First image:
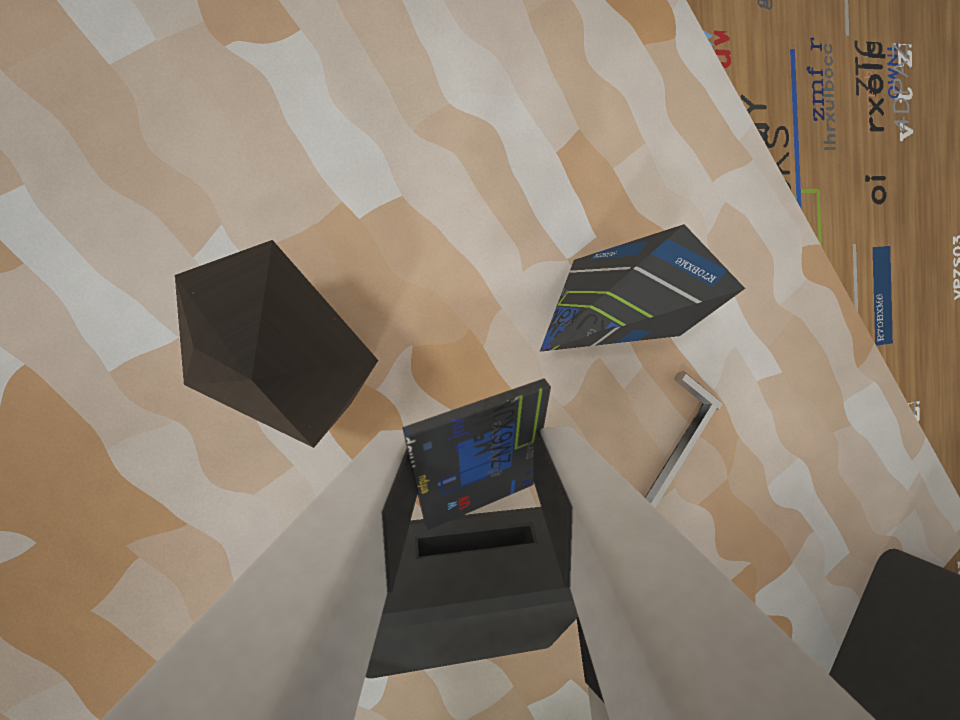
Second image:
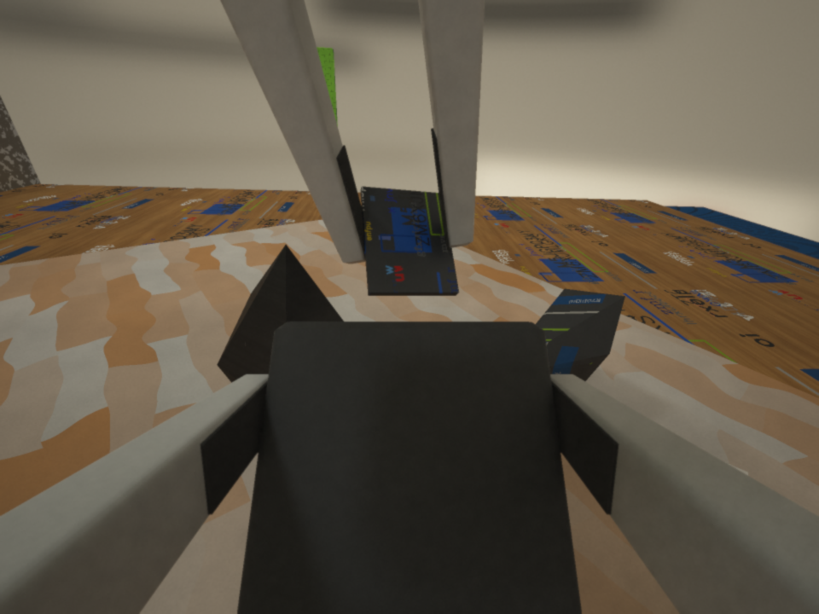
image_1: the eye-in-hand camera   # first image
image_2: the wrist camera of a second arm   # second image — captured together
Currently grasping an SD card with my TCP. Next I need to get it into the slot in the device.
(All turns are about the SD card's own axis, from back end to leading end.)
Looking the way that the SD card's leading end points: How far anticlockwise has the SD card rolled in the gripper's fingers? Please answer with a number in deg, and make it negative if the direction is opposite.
23

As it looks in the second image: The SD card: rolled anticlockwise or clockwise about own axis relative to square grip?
clockwise

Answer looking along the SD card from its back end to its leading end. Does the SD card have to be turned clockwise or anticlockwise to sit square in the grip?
clockwise
